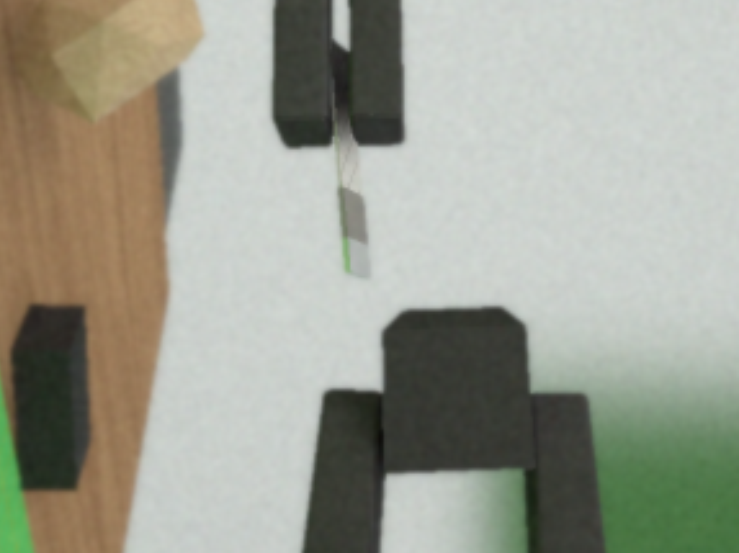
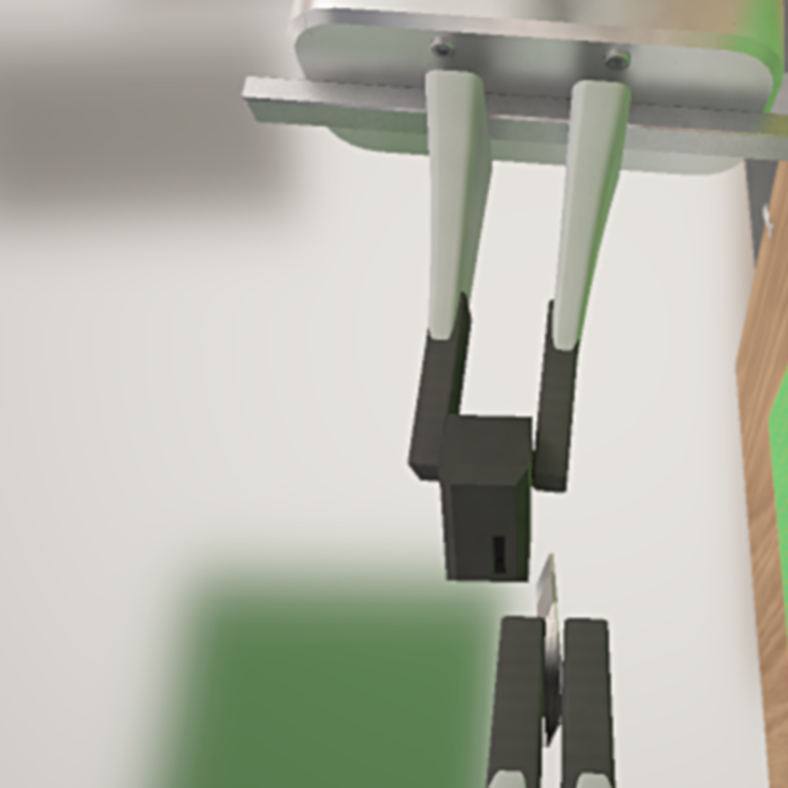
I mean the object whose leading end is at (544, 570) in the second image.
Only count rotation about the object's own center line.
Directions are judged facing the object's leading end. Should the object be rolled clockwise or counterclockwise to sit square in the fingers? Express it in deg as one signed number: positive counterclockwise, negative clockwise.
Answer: -16.1

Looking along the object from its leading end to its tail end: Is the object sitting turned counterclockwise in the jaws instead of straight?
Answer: Yes

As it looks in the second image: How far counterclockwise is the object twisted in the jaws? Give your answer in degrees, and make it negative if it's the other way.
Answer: -16.1

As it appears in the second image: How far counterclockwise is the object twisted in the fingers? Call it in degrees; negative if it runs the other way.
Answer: -16.1
